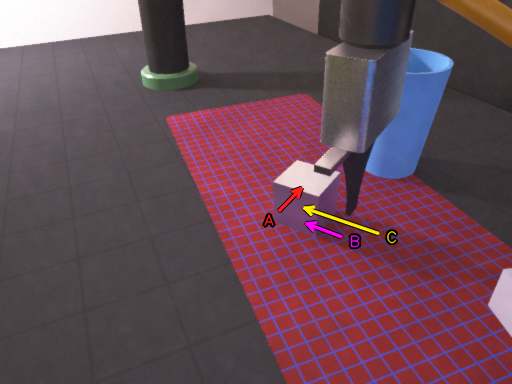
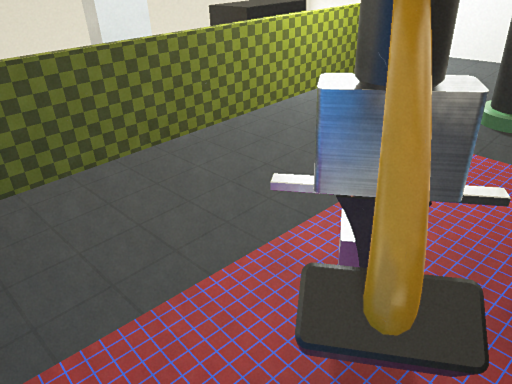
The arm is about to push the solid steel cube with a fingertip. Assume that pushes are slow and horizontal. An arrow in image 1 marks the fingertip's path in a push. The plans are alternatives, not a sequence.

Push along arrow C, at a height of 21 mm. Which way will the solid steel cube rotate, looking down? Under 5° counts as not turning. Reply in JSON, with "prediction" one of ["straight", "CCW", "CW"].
{"prediction": "CW"}

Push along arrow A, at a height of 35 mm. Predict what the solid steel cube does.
It slides along with almost no turn.
